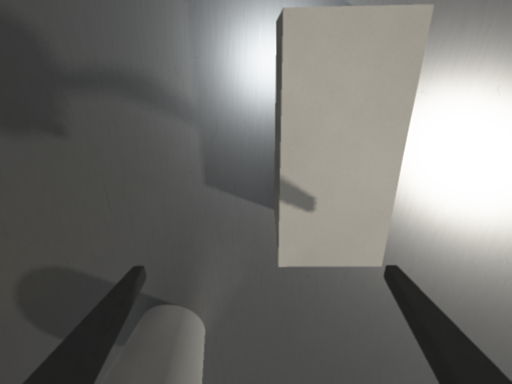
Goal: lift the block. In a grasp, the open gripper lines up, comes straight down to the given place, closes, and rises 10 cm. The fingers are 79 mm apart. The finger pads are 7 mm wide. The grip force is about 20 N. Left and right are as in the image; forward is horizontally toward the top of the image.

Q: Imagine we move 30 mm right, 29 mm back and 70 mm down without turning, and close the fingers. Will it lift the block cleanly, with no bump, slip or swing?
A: No
